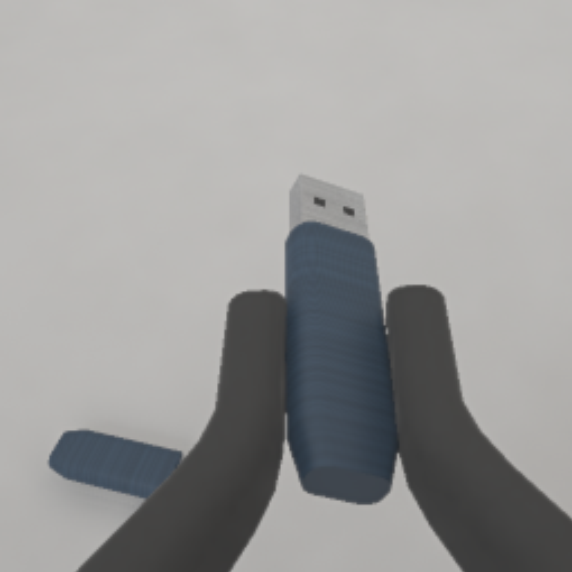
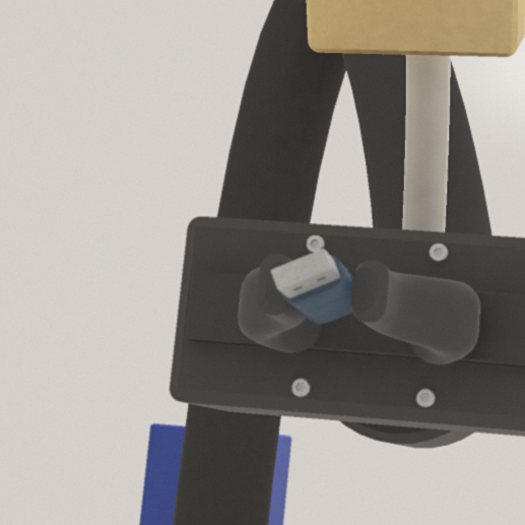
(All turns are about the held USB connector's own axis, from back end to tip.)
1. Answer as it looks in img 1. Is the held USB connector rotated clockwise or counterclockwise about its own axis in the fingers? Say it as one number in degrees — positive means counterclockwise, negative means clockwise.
-27
